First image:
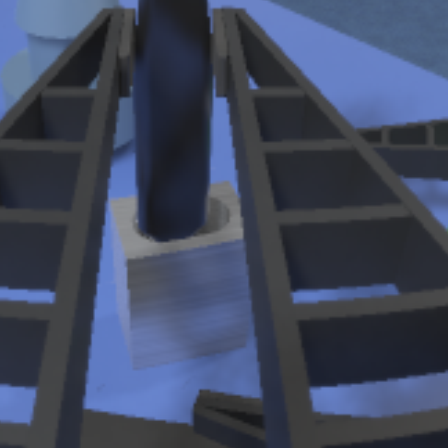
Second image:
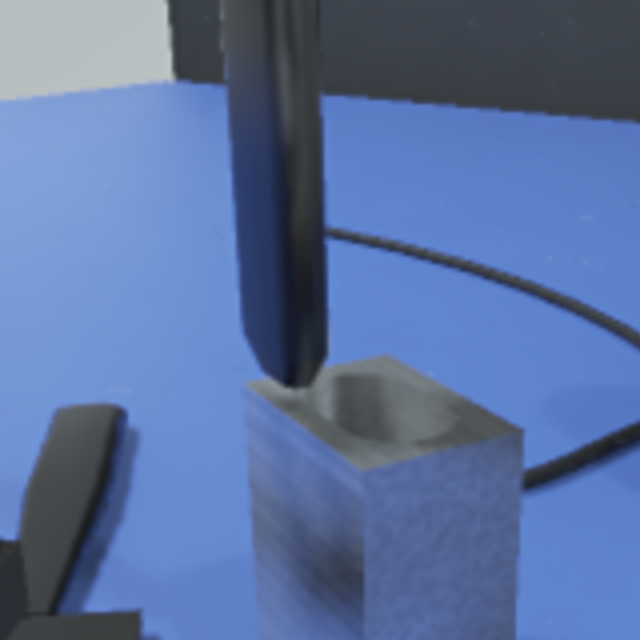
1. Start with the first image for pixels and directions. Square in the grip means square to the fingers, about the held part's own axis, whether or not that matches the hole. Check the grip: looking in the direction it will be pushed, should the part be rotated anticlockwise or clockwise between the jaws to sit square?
It should be rotated clockwise between the jaws.

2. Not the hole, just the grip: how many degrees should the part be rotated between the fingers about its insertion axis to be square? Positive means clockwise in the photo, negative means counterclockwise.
14°

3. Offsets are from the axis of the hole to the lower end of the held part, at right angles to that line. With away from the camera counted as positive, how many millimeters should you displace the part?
9.6 mm

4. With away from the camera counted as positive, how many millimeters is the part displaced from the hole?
-9.6 mm

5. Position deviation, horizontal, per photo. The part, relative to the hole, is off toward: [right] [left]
Left
